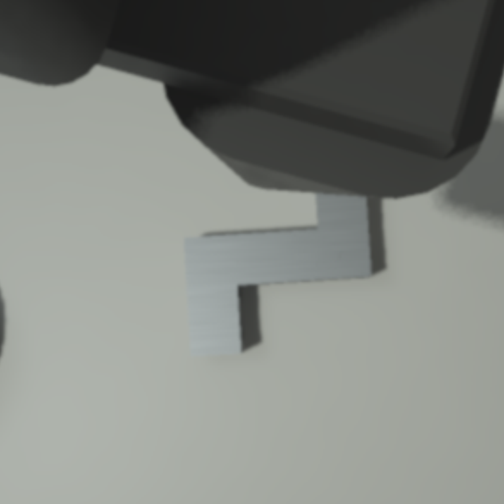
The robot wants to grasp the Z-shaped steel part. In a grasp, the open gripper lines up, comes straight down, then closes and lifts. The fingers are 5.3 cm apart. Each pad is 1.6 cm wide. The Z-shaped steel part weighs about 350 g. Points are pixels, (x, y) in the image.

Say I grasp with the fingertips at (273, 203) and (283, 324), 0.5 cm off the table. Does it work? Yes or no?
Yes
